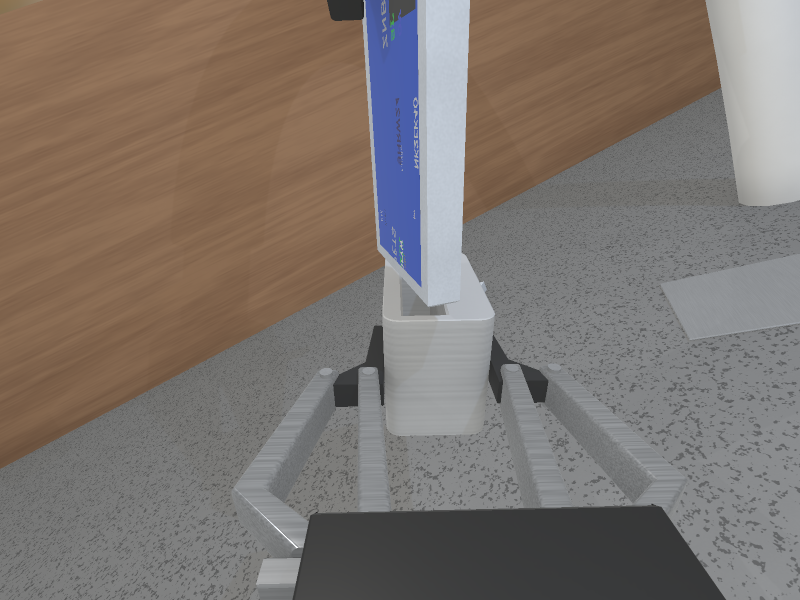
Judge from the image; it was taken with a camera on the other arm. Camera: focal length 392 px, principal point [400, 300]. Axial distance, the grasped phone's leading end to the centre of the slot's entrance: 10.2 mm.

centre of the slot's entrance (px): [419, 280]
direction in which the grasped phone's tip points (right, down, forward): [0.04, 0.90, 0.44]
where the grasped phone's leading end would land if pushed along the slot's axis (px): [412, 297]
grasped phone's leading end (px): [412, 273]
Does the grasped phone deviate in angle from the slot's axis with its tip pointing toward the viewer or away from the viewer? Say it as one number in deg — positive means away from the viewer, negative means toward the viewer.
0
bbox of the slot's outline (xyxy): [400, 255, 446, 314]
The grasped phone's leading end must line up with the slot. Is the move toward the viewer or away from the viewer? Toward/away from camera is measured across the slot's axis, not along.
away
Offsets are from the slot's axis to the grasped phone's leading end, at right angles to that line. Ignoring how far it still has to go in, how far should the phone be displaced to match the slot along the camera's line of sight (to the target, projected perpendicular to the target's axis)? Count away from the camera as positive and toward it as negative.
+18 mm
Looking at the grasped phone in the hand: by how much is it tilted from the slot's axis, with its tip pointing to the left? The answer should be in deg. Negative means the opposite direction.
-1
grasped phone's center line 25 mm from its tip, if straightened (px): [412, 206]
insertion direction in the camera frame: [0.01, 0.90, 0.43]
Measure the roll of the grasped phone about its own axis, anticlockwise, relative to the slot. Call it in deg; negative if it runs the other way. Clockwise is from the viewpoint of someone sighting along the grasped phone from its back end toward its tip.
17
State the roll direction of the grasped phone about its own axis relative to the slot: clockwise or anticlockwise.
anticlockwise
